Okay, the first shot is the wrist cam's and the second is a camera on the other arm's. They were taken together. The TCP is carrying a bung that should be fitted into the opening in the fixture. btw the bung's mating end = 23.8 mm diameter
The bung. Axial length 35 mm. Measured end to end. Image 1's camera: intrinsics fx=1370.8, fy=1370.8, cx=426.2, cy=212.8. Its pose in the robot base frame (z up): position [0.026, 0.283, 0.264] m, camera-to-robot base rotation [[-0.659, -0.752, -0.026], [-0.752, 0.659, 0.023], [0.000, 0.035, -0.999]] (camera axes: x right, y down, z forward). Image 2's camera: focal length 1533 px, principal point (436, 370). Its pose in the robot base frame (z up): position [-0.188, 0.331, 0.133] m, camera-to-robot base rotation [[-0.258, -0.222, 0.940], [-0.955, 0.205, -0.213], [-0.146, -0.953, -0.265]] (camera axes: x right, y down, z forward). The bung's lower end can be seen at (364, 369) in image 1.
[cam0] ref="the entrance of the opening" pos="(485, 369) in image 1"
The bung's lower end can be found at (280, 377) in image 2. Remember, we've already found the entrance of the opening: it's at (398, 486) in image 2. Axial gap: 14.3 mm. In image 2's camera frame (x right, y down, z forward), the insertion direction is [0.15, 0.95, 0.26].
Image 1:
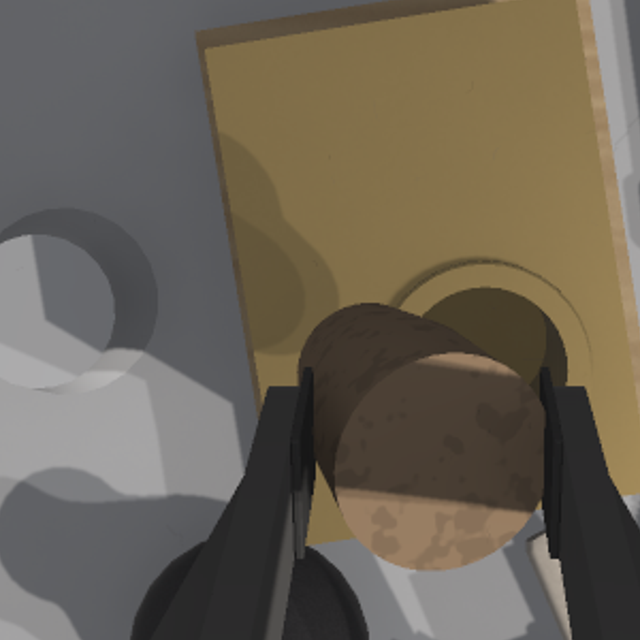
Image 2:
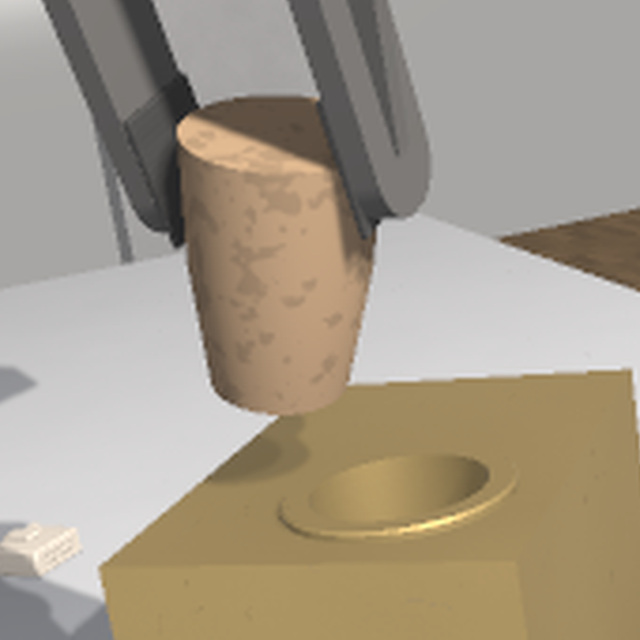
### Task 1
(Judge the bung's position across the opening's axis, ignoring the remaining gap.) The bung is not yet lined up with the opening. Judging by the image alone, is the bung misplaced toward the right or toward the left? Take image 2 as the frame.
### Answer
Toward the left

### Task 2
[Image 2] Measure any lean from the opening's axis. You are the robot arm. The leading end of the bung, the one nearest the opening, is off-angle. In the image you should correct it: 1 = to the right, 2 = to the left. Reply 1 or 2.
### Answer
1

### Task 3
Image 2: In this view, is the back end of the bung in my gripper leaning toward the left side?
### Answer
No

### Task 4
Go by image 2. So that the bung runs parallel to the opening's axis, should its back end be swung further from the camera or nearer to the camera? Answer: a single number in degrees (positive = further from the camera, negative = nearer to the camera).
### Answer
+17

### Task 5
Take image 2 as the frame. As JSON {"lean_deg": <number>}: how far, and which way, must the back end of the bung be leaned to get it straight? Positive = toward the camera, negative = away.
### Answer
{"lean_deg": -17}

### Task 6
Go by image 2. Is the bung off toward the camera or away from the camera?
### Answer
away from the camera

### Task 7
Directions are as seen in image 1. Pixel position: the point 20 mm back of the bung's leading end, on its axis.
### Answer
(406, 418)

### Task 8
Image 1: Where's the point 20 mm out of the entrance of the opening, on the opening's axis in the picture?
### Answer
(491, 392)

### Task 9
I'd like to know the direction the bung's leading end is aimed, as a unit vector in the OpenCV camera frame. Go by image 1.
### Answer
[-0.30, -0.19, 0.94]

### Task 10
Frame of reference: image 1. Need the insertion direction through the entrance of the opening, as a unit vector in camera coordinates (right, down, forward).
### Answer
[0.00, -0.04, 1.00]

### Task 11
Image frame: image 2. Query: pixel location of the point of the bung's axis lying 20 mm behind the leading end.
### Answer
(281, 244)

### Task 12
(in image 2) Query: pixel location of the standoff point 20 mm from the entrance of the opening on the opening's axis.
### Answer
(374, 339)

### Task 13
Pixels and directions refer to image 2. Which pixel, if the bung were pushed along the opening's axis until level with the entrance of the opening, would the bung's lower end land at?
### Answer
(298, 477)

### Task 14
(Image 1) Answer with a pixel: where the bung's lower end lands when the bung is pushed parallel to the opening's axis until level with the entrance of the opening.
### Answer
(369, 354)

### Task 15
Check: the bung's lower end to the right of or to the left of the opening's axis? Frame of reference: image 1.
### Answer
left

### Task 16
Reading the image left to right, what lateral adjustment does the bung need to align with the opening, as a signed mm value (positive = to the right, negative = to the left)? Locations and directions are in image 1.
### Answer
+16.8 mm
